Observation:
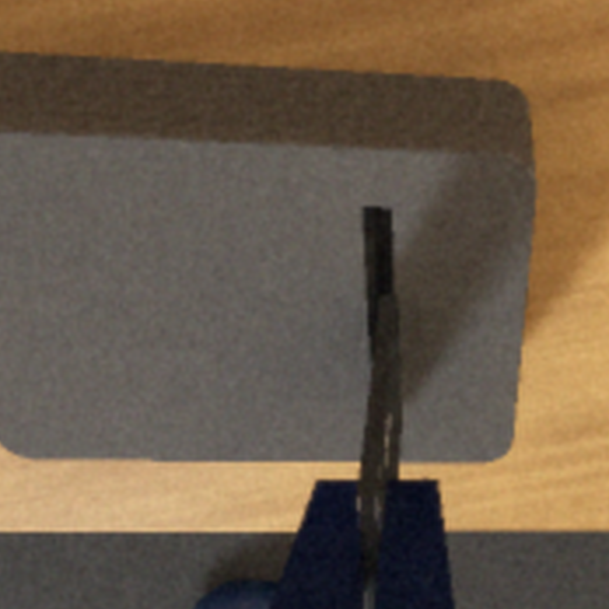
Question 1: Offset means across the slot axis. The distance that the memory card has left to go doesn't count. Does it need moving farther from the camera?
No.
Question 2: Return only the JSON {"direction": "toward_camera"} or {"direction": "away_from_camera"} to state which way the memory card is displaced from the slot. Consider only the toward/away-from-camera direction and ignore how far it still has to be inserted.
{"direction": "away_from_camera"}
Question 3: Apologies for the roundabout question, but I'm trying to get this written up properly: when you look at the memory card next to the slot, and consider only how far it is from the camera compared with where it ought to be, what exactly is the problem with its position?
It's too far from the camera
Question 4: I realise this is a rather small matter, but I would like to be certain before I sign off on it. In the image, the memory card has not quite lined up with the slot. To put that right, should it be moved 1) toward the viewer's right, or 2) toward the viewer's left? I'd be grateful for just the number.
2
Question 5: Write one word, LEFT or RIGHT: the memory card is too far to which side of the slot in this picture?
RIGHT
